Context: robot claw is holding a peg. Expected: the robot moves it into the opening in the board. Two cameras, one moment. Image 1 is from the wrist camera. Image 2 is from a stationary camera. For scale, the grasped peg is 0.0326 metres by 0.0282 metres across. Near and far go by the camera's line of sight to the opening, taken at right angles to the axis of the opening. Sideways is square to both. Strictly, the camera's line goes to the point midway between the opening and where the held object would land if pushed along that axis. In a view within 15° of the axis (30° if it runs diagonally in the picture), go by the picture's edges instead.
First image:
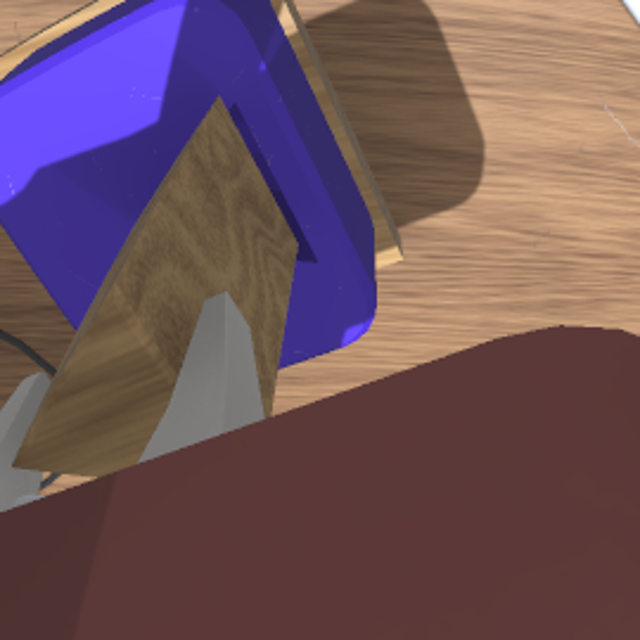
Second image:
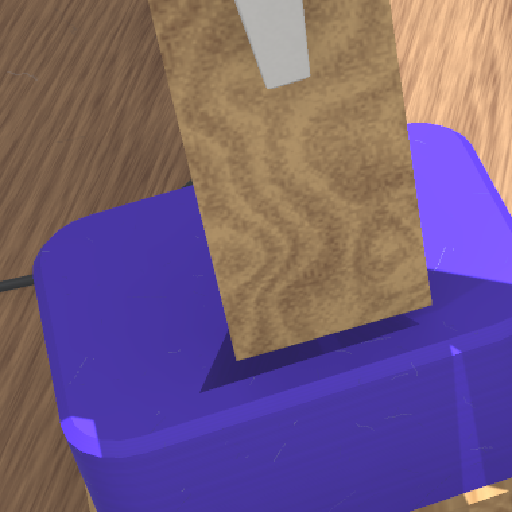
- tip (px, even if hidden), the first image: x=215, y=189
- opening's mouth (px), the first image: x=228, y=206
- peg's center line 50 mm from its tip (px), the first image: x=156, y=337
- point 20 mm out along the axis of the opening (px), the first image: x=213, y=259
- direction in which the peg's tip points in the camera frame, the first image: [-0.02, -0.61, 0.79]
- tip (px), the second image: x=321, y=301
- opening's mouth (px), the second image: x=296, y=317
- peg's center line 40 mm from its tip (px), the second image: x=282, y=100
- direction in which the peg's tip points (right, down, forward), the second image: [0.07, 0.76, 0.65]
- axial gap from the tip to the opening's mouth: 1.7 mm
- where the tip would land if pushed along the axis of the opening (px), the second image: x=323, y=308
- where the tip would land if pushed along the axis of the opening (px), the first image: x=217, y=186

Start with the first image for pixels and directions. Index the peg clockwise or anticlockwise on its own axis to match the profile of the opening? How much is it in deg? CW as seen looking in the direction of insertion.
clockwise, 1°

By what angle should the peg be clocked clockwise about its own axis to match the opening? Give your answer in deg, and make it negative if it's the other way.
1

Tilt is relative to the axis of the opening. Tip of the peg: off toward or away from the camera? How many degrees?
Away, 2°

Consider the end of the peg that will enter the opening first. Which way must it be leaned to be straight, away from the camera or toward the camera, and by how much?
Toward the camera, 2°

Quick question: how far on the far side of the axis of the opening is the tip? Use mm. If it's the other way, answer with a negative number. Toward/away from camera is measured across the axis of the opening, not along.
-3.4

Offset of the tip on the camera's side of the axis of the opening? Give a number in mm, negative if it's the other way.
3.4

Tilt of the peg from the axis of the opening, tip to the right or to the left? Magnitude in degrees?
right, 2°

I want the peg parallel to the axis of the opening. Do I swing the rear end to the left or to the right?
right

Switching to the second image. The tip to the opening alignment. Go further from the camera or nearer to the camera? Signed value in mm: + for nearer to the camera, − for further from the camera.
0.3
